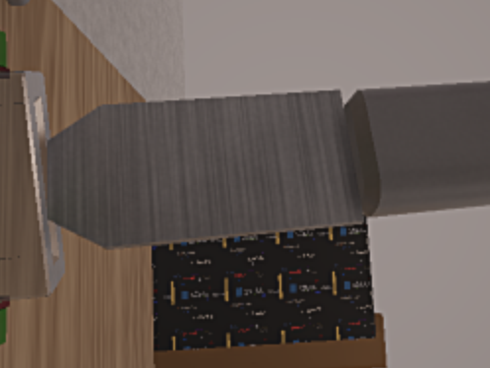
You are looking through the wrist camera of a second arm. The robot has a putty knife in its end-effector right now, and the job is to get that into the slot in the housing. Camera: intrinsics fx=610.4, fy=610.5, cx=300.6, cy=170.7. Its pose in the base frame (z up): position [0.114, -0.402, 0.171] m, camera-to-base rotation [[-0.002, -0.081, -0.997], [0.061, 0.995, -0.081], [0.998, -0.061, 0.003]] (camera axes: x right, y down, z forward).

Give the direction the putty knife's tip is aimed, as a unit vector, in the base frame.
[0.16, 0.04, -0.99]

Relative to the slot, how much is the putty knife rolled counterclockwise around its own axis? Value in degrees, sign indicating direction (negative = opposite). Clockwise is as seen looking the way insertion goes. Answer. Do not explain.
-30

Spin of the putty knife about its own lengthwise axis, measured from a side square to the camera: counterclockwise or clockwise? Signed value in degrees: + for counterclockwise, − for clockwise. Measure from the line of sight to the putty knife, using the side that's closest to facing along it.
-21

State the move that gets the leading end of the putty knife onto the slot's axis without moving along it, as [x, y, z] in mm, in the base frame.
[-2.3, 0.0, -0.4]
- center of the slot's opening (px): (47, 180)
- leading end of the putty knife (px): (48, 179)
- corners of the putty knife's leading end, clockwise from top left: (47, 140), (49, 142), (48, 220), (47, 218)
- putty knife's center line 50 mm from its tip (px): (370, 153)
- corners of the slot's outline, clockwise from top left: (36, 103), (40, 102), (57, 253), (53, 258)
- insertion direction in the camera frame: [-0.98, 0.07, -0.17]
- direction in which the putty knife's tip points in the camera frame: [-0.98, 0.08, -0.17]
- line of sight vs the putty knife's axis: 77 degrees

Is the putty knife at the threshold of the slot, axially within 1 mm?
yes
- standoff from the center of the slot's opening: 0.7 mm
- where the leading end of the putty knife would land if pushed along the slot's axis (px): (43, 180)
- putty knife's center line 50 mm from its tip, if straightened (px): (370, 156)
